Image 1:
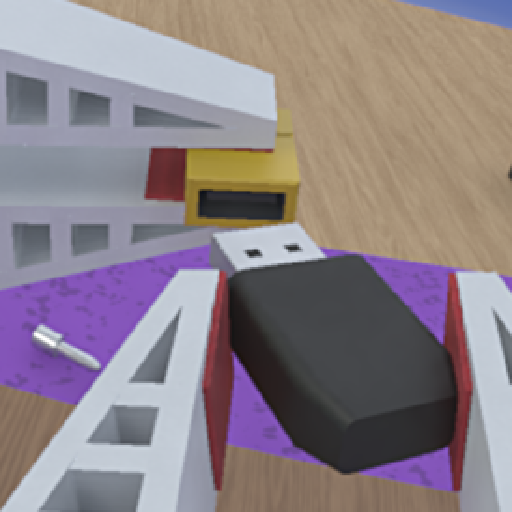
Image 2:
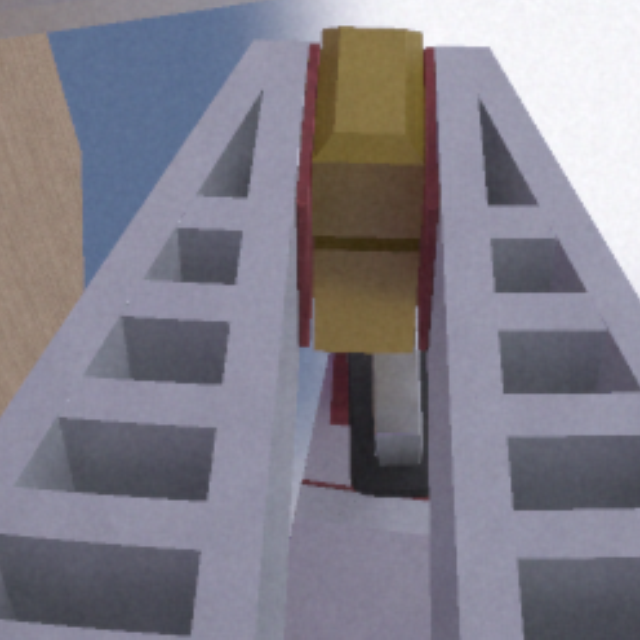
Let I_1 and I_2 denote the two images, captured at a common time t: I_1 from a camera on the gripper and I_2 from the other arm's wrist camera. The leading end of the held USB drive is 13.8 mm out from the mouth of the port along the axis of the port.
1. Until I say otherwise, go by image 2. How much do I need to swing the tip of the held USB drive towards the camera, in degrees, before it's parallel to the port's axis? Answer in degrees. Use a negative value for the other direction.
-20
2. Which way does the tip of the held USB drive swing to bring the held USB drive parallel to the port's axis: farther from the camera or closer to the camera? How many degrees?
20° farther
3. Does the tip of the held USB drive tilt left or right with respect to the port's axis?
left
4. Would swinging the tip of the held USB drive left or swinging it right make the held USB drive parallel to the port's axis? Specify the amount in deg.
2° right
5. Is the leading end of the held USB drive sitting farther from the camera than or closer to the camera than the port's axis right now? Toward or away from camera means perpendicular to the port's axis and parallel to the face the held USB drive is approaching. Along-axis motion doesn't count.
farther
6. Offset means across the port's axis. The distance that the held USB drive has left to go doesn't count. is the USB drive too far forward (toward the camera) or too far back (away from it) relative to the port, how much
too far back, 1.0 mm
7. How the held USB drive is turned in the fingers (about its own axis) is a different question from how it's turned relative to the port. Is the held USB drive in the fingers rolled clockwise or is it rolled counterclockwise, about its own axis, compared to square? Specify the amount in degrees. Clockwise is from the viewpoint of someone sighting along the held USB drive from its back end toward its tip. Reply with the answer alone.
9° clockwise
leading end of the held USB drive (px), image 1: (253, 242)
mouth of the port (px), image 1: (241, 205)
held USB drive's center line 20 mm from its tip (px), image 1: (322, 333)
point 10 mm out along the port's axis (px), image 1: (243, 245)
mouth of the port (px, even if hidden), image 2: (365, 286)
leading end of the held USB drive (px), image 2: (396, 374)
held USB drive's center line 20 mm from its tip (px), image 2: (397, 430)
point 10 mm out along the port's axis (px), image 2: (363, 357)
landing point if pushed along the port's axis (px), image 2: (400, 279)
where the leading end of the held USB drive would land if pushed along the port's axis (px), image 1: (249, 186)
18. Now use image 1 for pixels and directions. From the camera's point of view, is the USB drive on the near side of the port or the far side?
The near side.
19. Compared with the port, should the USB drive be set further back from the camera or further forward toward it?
Further back
